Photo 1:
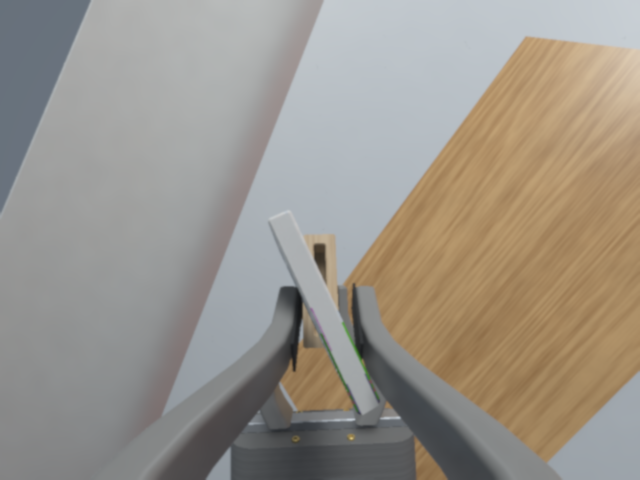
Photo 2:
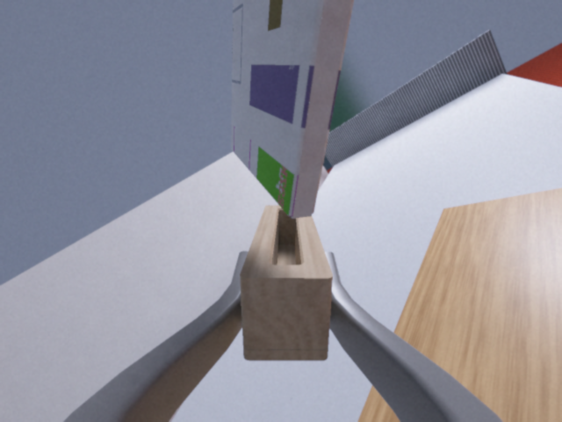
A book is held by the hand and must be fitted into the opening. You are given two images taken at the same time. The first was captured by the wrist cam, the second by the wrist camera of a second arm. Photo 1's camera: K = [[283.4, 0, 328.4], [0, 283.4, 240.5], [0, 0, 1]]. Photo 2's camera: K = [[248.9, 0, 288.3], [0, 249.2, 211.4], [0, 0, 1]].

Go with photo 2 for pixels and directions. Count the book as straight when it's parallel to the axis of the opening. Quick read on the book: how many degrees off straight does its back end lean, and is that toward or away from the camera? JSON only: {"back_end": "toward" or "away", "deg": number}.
{"back_end": "toward", "deg": 13}

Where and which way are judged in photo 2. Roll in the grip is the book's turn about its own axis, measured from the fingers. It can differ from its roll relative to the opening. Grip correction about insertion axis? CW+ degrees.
+26°

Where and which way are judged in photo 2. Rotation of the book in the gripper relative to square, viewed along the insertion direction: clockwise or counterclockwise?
Counterclockwise

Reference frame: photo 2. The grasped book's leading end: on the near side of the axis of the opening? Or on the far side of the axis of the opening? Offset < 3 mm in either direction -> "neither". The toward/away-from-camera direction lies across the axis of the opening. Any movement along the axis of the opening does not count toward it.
Near side

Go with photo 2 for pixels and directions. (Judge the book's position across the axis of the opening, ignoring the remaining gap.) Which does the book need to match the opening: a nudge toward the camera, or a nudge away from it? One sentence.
It needs a nudge away from the camera.

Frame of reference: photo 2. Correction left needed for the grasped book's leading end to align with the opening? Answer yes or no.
No

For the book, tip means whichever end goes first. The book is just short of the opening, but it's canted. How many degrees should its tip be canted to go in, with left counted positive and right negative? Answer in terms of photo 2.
-6°

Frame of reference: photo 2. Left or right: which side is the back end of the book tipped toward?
Right

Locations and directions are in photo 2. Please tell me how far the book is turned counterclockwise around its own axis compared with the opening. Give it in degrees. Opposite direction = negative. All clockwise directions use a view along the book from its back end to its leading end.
25
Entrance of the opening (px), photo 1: (320, 287)
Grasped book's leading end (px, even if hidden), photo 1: (305, 292)
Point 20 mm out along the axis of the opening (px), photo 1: (320, 280)
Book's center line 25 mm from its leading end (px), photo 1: (308, 295)
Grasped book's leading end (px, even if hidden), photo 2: (261, 174)
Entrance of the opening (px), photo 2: (286, 227)
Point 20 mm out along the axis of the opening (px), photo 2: (287, 174)
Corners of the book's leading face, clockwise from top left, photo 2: (232, 150), (245, 150), (312, 215), (290, 218)
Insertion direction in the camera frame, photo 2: [-0.01, 0.97, 0.26]
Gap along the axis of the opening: 20.5 mm
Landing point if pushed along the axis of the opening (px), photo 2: (262, 233)
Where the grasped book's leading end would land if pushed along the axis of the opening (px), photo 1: (307, 298)
